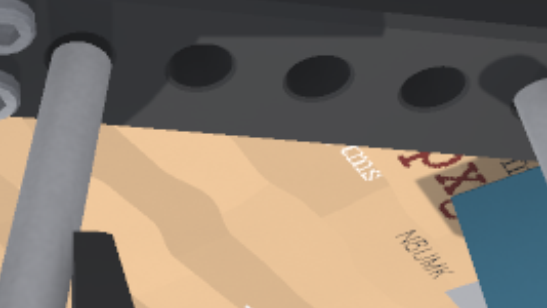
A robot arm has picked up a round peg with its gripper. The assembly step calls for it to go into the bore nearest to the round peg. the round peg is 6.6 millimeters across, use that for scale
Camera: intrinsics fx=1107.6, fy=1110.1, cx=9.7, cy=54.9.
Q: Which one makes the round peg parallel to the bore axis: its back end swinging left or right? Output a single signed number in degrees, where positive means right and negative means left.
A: 11.6
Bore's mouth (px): (80, 57)
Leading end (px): (81, 63)
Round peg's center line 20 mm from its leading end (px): (49, 212)
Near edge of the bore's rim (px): (78, 34)
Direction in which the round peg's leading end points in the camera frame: [0.20, -0.72, 0.67]
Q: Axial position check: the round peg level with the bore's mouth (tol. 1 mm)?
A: Yes
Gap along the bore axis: 0.8 mm
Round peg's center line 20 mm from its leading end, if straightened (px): (91, 215)
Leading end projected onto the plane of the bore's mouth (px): (81, 57)
